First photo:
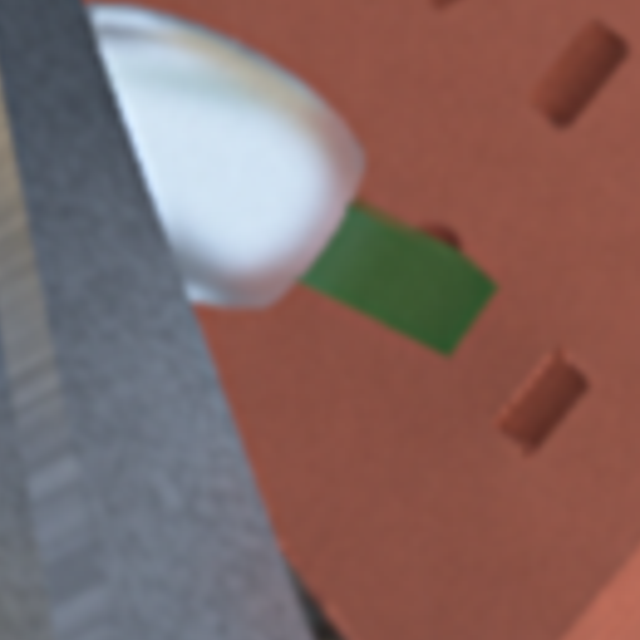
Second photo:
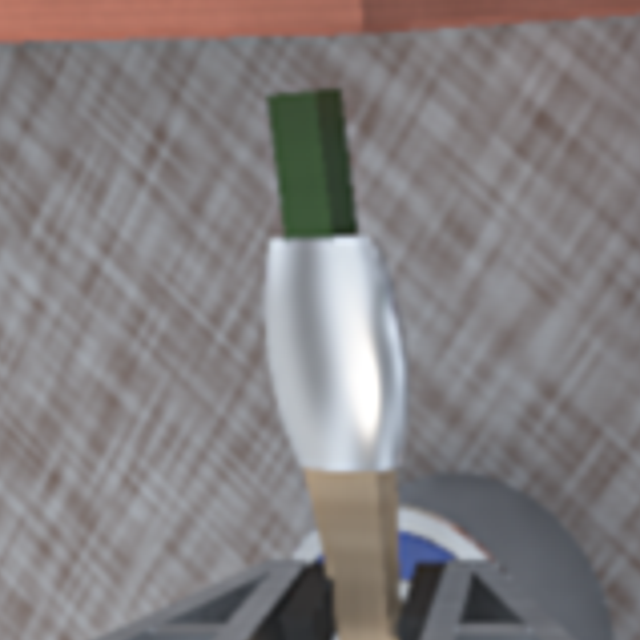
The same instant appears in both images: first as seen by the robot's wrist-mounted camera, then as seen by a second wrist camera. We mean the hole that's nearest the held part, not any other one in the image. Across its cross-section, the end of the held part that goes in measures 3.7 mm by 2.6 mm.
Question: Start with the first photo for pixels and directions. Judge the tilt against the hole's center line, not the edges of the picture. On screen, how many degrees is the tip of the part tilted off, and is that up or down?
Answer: 4°, up

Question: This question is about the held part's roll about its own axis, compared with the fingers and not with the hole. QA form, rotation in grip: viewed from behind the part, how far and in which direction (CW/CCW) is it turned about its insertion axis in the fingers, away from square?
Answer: 32° CCW

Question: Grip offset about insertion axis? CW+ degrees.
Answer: -32°

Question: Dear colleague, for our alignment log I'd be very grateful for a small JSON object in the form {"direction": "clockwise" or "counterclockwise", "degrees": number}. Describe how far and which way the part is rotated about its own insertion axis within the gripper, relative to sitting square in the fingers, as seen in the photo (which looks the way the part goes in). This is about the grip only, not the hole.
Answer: {"direction": "counterclockwise", "degrees": 32}

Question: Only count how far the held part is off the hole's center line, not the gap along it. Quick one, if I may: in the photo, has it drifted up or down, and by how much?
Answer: Up, 1 mm

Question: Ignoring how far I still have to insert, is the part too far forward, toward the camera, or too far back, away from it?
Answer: It's too far back.
